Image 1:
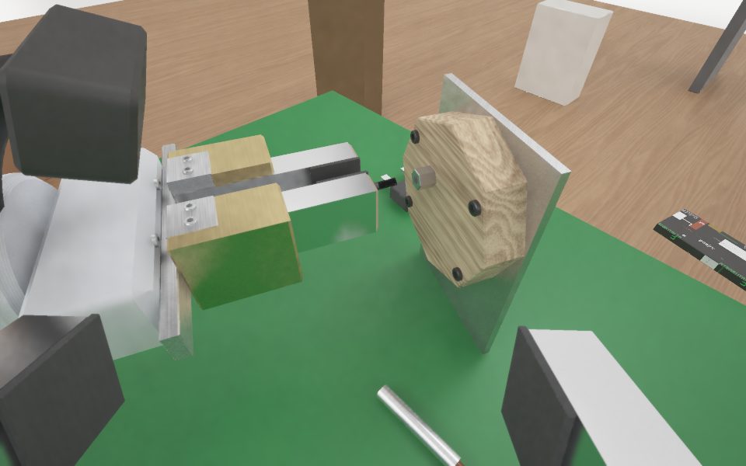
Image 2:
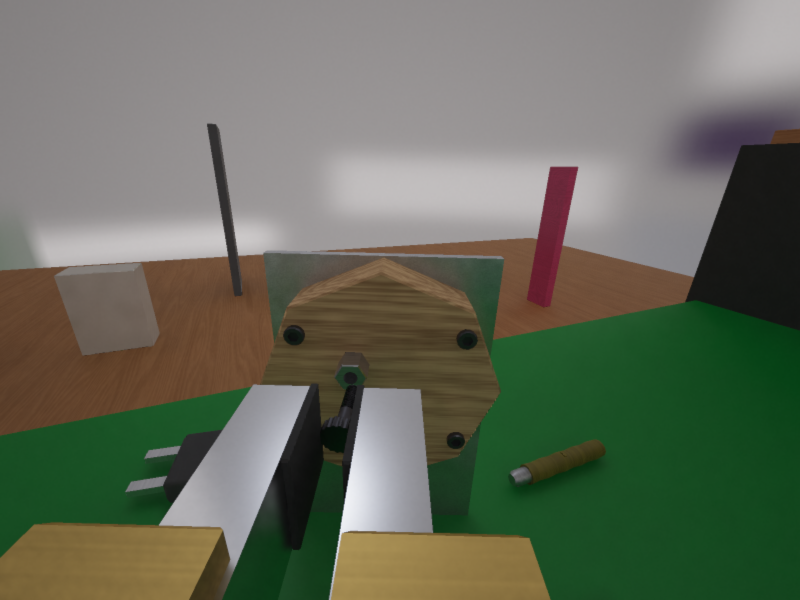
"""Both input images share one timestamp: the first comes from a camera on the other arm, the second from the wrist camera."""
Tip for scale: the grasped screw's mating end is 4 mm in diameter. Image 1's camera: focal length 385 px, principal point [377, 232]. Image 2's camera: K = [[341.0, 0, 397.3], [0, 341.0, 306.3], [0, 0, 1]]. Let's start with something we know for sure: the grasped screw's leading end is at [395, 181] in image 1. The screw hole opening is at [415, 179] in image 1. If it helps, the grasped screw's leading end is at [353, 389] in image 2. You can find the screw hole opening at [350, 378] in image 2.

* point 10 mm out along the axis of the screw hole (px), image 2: [345, 397]
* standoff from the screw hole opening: 12 mm
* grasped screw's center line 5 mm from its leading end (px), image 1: [385, 183]
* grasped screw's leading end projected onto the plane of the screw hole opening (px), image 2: [357, 367]
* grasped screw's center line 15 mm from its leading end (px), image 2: [340, 430]
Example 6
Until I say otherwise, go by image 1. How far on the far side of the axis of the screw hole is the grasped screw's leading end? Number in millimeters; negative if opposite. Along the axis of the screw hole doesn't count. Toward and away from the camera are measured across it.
-5
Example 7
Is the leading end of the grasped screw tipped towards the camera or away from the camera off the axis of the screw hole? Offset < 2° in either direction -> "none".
towards
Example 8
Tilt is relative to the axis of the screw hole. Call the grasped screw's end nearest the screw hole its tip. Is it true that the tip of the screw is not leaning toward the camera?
No
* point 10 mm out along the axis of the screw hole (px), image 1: [396, 184]
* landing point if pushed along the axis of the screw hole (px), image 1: [418, 176]
